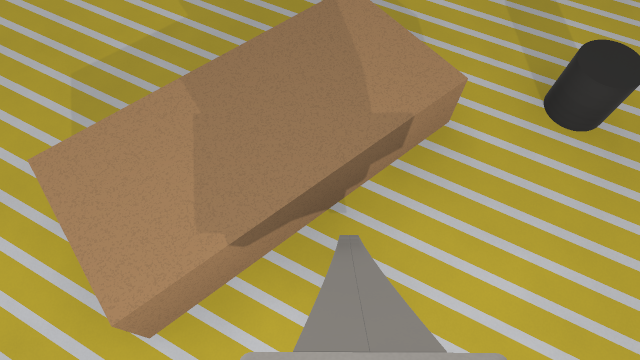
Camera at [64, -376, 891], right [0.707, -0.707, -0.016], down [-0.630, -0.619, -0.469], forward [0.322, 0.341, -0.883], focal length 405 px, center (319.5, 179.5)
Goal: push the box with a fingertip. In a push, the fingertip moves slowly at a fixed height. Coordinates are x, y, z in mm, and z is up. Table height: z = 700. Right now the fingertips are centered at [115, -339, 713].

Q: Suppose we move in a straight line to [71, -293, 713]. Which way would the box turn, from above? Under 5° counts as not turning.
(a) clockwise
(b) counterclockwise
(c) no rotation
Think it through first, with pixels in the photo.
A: The push goes from [348, 241] to [211, 239].
In the photo, it goes mostly left.
The center of mass is at [263, 138]. Projected to the push's height, it's at [264, 143].
The push's line passes below the center of mass.
Pushing left, below the center of mass, turns it clockwise.
Answer: a

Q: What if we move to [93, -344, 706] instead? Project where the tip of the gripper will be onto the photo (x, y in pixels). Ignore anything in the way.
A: [322, 285]

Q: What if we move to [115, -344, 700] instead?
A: [354, 257]

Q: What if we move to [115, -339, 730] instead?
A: [350, 229]

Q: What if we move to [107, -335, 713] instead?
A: [330, 247]

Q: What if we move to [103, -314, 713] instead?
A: [291, 223]

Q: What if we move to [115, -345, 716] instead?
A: [357, 248]

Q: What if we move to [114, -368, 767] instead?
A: [422, 247]
